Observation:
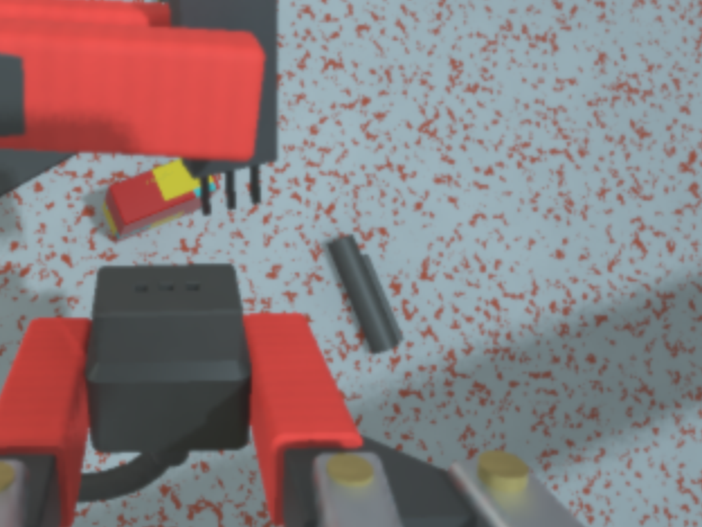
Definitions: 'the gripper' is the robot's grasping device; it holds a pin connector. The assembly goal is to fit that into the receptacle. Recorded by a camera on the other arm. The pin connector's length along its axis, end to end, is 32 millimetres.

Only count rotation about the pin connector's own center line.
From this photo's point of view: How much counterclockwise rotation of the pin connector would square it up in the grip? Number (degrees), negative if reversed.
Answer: -15
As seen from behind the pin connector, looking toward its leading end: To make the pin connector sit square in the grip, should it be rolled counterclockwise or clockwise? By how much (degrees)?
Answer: 15° clockwise
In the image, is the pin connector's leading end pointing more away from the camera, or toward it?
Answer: away
